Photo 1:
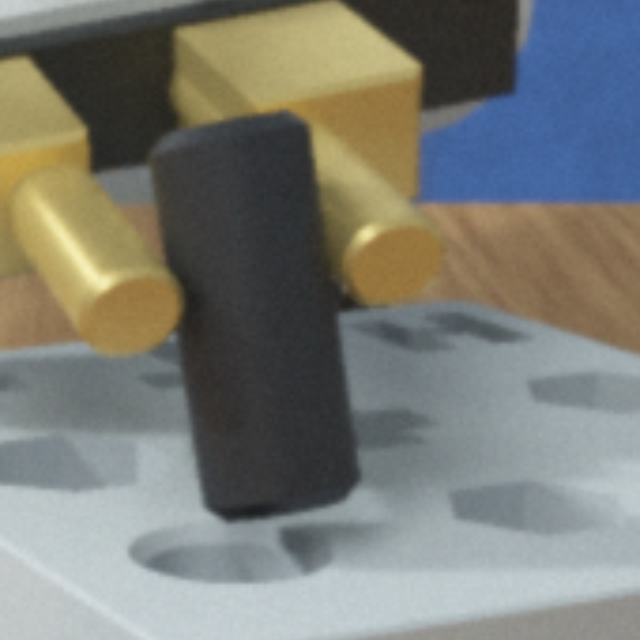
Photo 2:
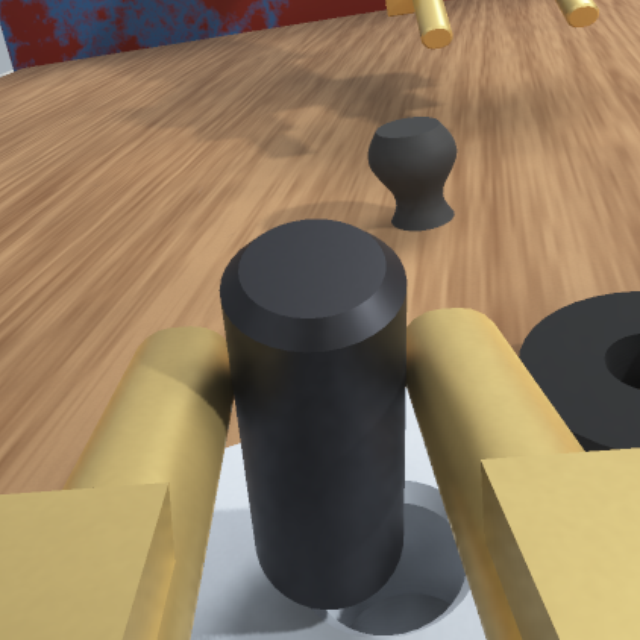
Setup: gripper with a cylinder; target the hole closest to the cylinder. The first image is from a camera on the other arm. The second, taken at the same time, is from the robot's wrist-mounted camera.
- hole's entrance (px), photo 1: x=229, y=552
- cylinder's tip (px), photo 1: x=284, y=510
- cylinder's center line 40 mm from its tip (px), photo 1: x=231, y=159
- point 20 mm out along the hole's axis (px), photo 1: x=238, y=381
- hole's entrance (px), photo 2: x=386, y=549
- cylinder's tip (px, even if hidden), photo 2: x=329, y=539
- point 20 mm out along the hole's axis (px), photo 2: x=359, y=414
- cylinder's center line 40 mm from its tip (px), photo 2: x=314, y=295
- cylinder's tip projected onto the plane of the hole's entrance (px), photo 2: x=335, y=567
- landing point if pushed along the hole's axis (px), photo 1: x=282, y=545
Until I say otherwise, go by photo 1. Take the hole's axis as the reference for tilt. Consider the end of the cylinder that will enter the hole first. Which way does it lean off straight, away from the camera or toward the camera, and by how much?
Toward the camera, 12°
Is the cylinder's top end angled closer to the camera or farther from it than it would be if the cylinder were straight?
It's angled farther from the camera.
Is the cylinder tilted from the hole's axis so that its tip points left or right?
right
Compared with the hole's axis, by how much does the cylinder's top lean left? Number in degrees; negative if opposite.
+12
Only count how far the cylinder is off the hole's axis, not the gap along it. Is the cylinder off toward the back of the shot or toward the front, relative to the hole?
Toward the back
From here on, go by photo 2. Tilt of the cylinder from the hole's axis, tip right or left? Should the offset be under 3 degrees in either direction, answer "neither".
left
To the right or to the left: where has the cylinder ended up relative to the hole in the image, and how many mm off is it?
To the left, 6.7 mm
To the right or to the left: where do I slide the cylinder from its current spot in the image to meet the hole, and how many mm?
To the right, 6.7 mm
